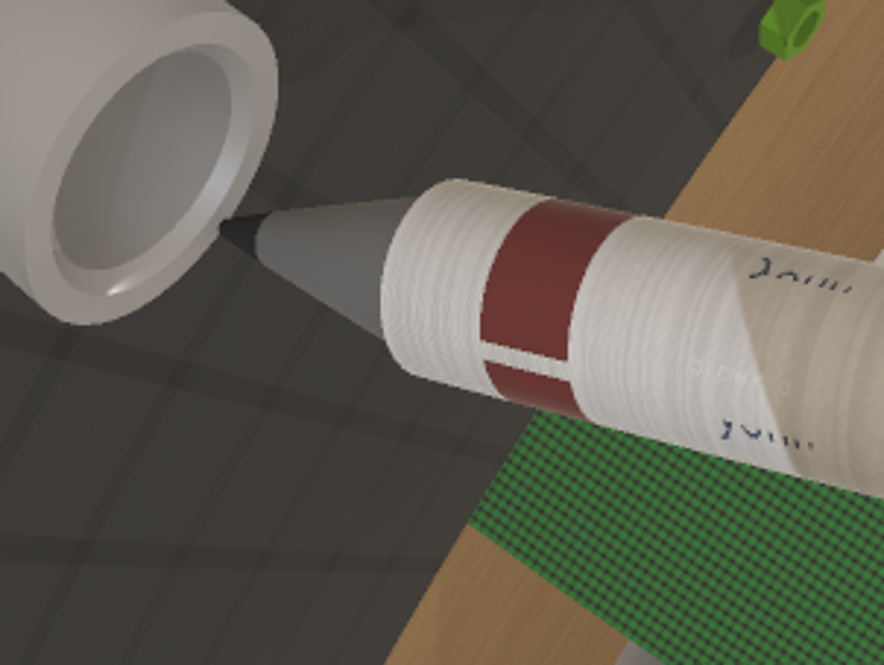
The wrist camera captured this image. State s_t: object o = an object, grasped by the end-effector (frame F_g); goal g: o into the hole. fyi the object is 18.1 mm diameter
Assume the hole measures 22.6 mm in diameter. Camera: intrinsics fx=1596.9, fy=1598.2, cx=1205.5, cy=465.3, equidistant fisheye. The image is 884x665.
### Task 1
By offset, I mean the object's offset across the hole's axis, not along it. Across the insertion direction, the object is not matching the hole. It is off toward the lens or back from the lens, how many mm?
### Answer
Back from the lens, 15.5 mm.
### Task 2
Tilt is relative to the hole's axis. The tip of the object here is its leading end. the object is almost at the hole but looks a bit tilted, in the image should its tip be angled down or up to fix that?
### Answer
its tip should be angled up.
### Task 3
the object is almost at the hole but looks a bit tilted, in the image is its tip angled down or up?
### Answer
its tip is angled down.
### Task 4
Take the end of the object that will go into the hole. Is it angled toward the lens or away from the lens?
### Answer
Away from the lens
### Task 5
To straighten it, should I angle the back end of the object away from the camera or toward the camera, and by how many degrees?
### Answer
Away from the camera, 16 degrees
